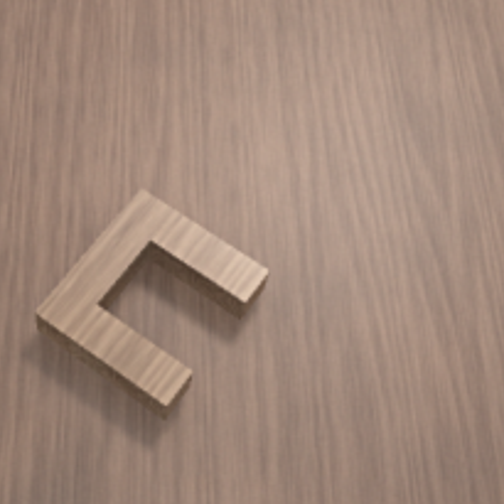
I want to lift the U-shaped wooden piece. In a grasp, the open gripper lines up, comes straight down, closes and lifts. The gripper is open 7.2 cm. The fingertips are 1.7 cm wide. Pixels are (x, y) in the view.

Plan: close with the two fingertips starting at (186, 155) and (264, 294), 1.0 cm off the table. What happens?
A finger hits the U-shaped wooden piece on the way in.
